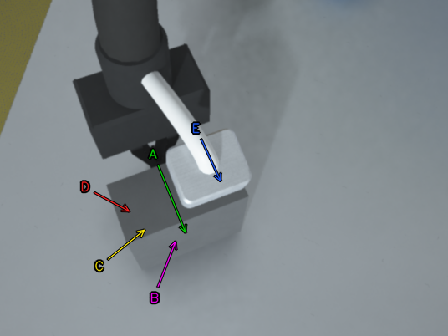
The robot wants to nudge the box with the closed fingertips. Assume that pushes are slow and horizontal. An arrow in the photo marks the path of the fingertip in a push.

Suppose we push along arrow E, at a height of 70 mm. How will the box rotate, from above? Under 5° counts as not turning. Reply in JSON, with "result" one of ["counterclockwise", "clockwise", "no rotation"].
{"result": "clockwise"}
